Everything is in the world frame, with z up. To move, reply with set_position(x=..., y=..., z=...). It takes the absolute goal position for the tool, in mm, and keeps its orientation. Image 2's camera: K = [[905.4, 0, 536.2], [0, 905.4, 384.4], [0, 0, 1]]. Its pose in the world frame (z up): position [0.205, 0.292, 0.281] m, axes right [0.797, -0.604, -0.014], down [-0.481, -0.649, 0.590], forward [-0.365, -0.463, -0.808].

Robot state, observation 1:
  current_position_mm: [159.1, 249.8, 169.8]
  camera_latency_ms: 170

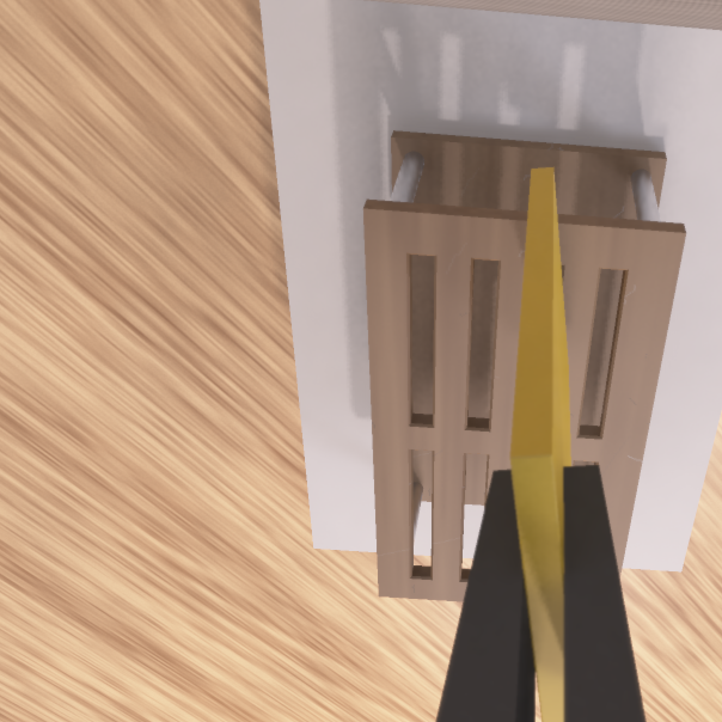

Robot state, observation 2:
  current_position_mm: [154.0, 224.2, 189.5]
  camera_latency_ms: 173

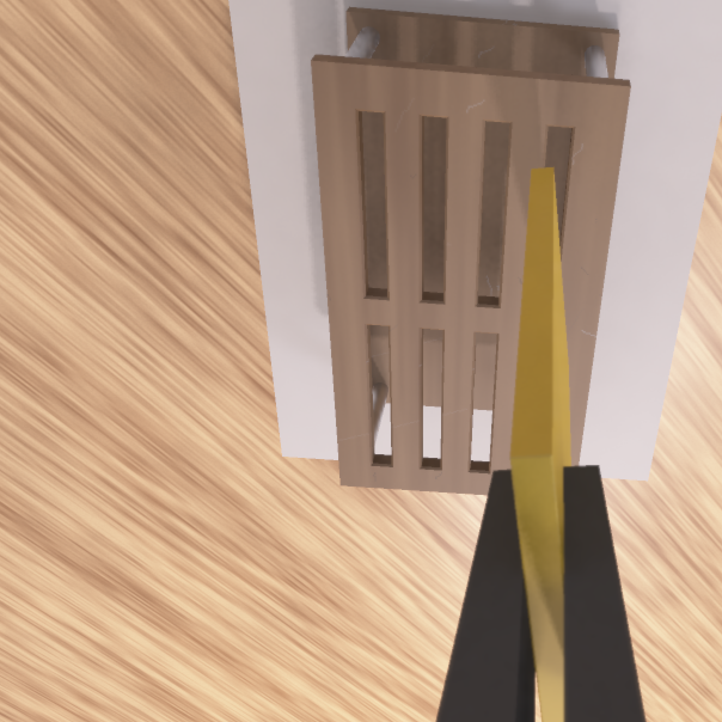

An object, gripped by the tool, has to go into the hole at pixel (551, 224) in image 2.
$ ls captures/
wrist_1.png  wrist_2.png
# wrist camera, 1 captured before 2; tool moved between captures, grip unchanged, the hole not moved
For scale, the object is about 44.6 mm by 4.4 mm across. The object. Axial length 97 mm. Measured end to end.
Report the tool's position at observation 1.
[159.1, 249.8, 169.8]
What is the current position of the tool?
[154.0, 224.2, 189.5]
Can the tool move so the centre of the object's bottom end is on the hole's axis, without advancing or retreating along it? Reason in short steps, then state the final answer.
Now at [154.0, 224.2, 189.5]
Move by [0.1, 0.1, 0.0]
x: 154.0 + 0.1 = 154.1
y: 224.2 + 0.1 = 224.3
z: 189.5 + 0.0 = 189.5
So: set_position(x=154.1, y=224.3, z=189.5)
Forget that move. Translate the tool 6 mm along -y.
set_position(x=154.0, y=218.2, z=189.5)
